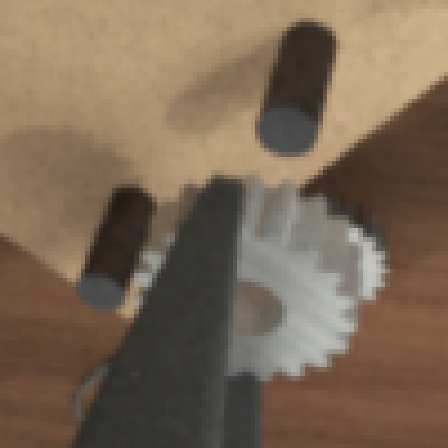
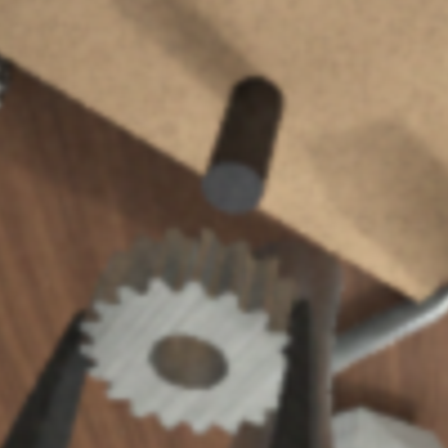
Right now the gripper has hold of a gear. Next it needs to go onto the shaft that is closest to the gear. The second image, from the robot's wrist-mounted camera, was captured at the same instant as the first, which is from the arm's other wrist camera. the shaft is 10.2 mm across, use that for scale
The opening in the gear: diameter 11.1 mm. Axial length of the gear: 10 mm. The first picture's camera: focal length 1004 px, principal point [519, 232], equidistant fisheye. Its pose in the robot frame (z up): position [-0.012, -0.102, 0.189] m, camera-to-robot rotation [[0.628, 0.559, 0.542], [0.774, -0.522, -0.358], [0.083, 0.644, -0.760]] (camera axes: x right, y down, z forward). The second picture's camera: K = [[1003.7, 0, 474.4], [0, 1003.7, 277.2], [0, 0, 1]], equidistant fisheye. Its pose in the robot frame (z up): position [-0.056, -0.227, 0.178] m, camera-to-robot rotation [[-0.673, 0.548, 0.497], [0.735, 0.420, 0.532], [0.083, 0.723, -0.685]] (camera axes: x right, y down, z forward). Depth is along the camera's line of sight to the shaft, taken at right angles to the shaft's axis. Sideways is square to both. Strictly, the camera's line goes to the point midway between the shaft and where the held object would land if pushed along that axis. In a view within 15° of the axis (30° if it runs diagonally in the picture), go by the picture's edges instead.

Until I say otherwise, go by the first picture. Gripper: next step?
It's lined up and straight, so push it straight on.
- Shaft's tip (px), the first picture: [286, 132]
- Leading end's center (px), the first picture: [256, 255]
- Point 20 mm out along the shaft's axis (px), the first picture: [265, 218]
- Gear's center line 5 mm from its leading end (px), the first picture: [250, 281]
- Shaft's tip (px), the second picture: [233, 188]
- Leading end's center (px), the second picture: [201, 309]
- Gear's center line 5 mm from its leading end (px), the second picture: [194, 335]
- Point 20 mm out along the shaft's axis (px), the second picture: [211, 274]
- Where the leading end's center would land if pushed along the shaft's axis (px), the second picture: [231, 188]
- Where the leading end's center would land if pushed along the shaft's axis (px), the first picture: [285, 134]
